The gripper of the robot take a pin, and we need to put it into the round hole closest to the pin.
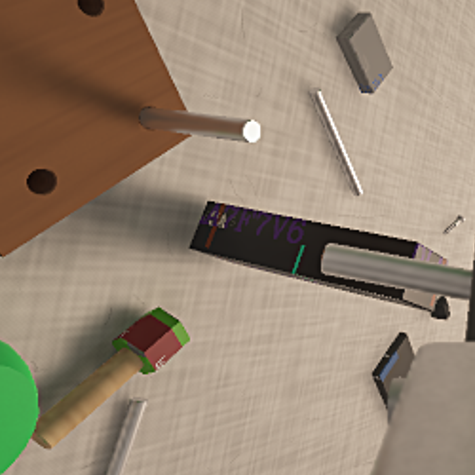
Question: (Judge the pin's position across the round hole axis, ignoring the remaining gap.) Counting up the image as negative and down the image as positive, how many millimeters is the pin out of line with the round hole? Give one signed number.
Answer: +2.8 mm

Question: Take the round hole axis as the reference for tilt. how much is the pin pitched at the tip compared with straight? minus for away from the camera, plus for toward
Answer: +22.4°

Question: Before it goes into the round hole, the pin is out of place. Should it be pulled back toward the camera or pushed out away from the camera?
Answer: Pulled back

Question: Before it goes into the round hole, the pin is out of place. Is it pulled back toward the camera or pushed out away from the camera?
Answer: Pushed out
